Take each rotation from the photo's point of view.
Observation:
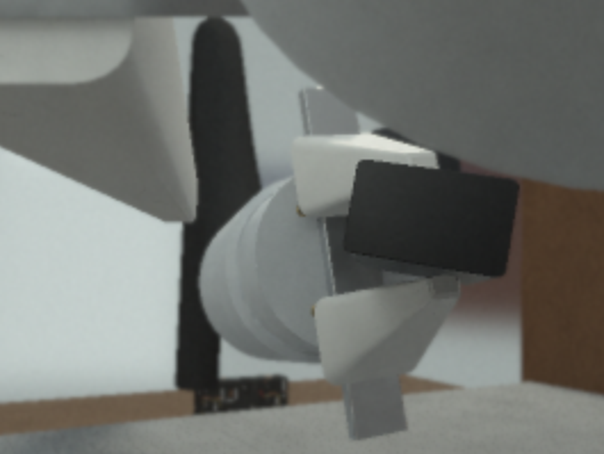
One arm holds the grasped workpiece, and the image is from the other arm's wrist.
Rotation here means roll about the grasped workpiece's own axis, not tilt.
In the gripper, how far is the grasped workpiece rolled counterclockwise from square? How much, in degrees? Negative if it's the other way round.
-19
